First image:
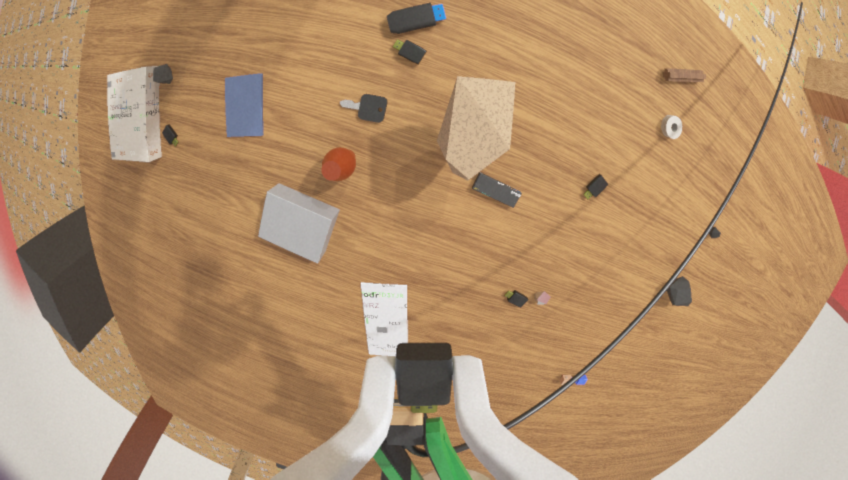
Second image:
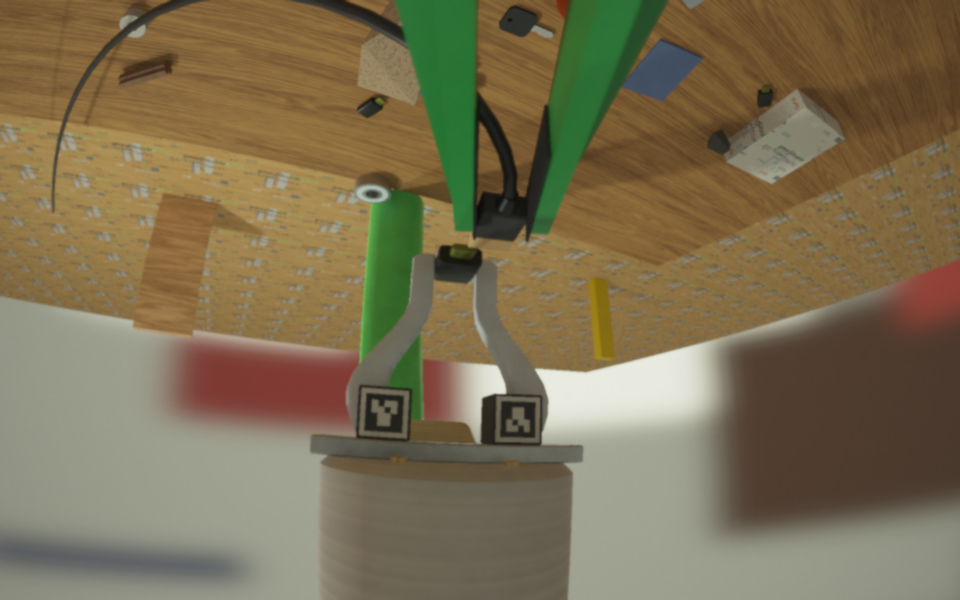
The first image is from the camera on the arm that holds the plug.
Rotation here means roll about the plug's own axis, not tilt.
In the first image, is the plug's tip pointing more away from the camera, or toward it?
Away
